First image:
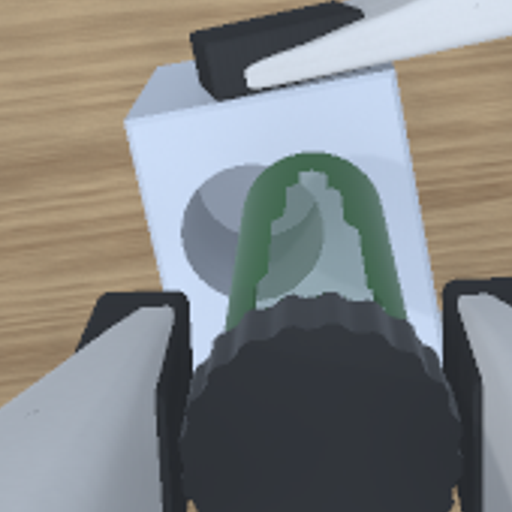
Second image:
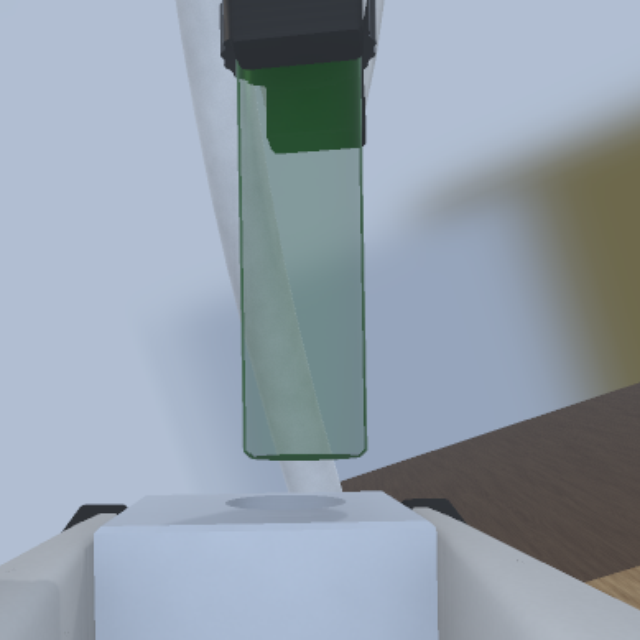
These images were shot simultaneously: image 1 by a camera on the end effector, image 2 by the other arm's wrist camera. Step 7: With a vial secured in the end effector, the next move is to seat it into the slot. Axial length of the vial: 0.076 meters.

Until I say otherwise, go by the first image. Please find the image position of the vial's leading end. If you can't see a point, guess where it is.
[312, 218]
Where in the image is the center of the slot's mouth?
[252, 233]
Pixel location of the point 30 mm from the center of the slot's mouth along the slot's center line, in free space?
[244, 300]
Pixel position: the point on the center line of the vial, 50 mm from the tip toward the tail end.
[317, 348]
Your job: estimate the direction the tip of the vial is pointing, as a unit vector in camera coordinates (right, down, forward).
[-0.02, -0.24, 0.97]
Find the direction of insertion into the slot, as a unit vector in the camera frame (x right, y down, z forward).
[-0.02, -0.24, 0.97]
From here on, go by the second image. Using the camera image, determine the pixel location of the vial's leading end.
[305, 456]
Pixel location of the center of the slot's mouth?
[285, 501]
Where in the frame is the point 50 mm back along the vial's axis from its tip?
[299, 161]
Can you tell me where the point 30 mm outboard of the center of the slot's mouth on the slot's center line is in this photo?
[282, 338]
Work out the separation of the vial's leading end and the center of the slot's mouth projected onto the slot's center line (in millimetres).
8.8 mm
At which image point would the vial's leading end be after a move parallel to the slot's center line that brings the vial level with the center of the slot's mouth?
[306, 508]
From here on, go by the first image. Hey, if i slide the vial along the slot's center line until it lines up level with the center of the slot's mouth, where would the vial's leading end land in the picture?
[312, 202]
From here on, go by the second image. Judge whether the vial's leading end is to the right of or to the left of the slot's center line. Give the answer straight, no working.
right
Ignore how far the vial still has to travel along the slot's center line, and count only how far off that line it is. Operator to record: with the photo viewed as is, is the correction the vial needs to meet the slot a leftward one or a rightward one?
Leftward
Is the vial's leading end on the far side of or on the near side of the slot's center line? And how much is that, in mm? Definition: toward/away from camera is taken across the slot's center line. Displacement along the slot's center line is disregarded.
near side, 9.9 mm
